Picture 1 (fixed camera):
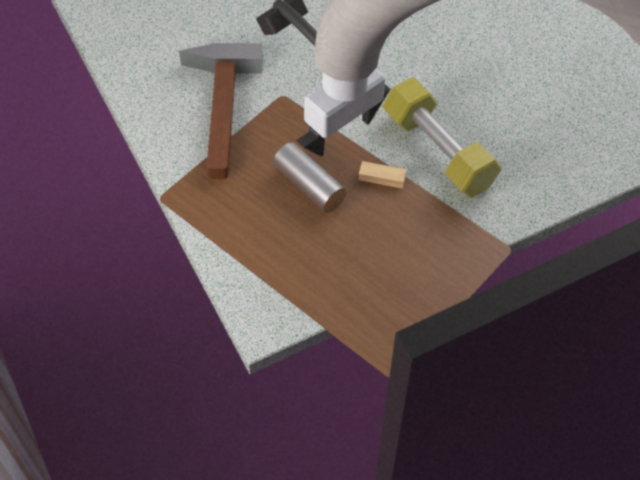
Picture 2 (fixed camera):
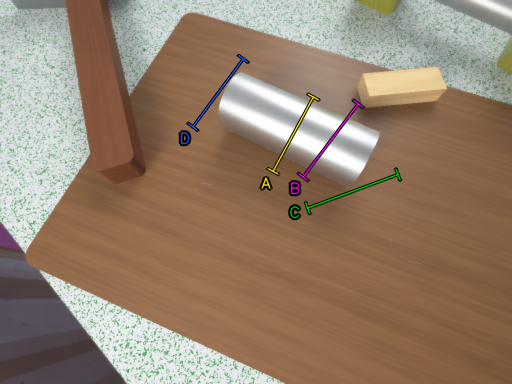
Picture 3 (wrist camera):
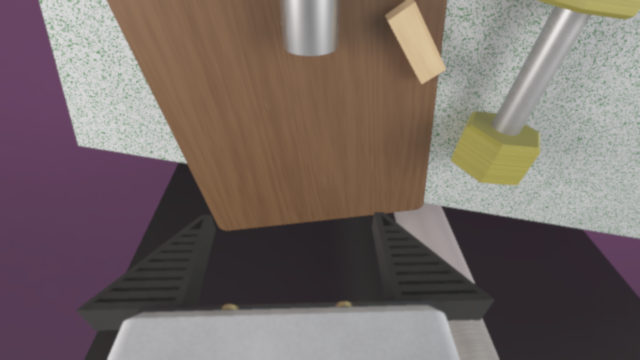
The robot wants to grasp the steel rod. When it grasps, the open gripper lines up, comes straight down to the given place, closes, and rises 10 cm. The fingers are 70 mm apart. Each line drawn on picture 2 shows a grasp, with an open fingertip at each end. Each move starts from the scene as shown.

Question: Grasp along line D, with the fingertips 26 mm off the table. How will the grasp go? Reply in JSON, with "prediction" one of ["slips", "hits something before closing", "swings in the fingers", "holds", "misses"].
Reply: {"prediction": "misses"}

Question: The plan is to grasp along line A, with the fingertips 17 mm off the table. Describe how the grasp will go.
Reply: It's held firmly, and lifts cleanly.

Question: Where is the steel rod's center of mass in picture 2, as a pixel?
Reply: (295, 129)
